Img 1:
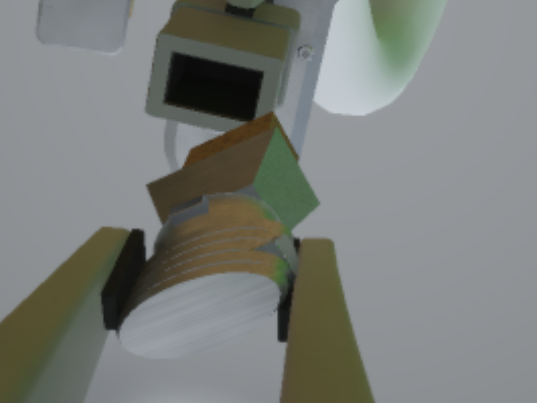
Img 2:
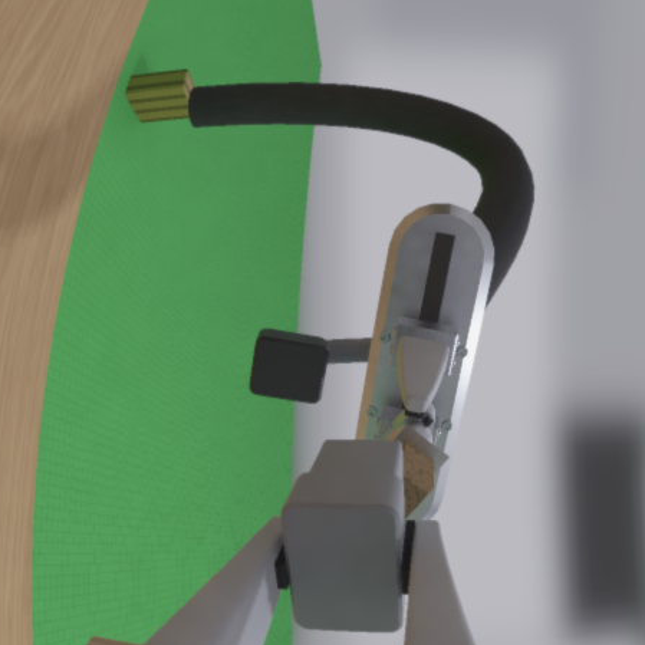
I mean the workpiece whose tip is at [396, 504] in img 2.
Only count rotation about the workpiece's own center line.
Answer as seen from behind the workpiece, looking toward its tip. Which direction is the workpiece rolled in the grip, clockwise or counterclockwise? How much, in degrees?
28° counterclockwise
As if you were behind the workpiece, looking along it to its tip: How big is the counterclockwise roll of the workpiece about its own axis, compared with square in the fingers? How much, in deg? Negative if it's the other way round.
28
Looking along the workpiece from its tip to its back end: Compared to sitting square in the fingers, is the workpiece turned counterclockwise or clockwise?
clockwise
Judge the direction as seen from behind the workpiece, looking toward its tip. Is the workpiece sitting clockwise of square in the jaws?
no
